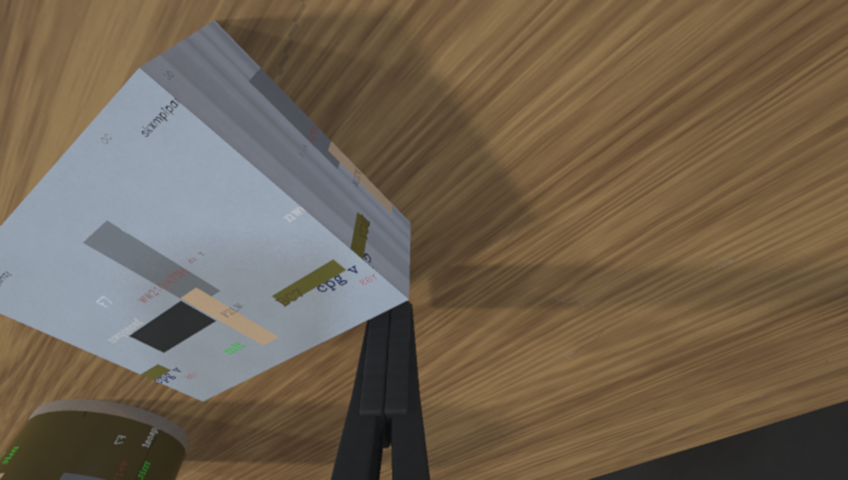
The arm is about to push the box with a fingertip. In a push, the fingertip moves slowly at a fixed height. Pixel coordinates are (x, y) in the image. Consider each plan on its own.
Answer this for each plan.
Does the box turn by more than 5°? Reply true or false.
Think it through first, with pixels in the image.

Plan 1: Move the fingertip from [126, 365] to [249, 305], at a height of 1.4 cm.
Center of mass: [207, 252]
Looking along the push, its line passes 1.9 cm right of the center of mass.
Pushing on the right turns it counterclockwise.
Answer: true

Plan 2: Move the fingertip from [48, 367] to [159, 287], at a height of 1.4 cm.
Center of mass: [207, 252]
The line of the push goes through the center of mass.
That leaves almost no lever to turn it.
Answer: false

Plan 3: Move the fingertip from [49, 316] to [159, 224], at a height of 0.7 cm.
Center of mass: [207, 252]
Looking along the push, its line passes 1.1 cm left of the center of mass.
Pushing on the left turns it clockwise.
Answer: true

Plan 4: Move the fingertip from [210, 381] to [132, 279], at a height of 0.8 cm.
Center of mass: [207, 252]
Looking along the push, its line passes 2.9 cm left of the center of mass.
Pushing on the left turns it clockwise.
Answer: true

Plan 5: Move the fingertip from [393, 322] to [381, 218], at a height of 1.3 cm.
Center of mass: [207, 252]
Looking along the push, its line passes 4.3 cm right of the center of mass.
Pushing on the right turns it counterclockwise.
Answer: true

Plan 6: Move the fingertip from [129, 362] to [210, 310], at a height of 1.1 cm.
Center of mass: [207, 252]
Looking along the push, its line passes 1.5 cm right of the center of mass.
Pushing on the right turns it counterclockwise.
Answer: true
